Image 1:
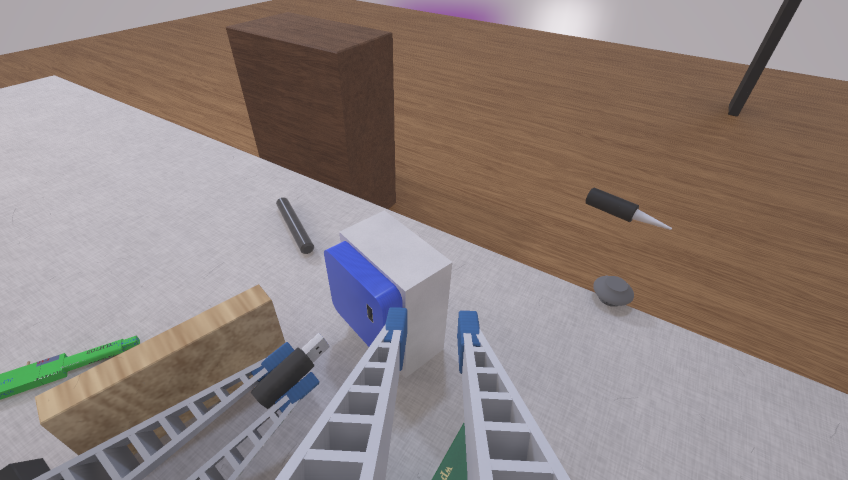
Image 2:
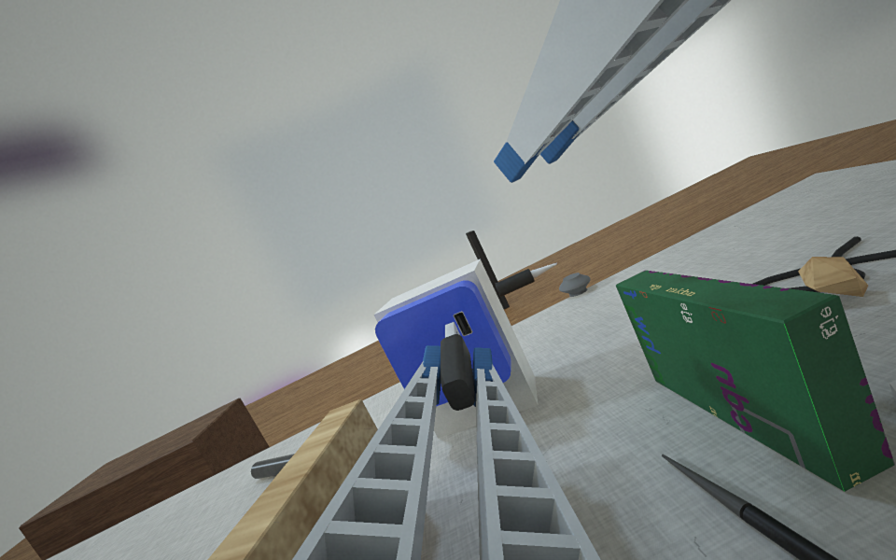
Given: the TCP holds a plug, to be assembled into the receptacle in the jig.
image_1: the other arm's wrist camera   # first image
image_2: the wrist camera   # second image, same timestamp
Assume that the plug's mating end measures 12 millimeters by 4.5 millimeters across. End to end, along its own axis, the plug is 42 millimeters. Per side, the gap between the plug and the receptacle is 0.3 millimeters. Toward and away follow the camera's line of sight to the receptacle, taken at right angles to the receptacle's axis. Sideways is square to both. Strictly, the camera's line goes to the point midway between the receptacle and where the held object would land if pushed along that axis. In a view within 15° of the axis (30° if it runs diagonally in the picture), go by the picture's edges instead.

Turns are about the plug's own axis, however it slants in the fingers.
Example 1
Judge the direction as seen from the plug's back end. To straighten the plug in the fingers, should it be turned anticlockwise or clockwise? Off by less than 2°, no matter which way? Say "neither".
Clockwise

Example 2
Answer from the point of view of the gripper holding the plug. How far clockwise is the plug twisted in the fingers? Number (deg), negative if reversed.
-24
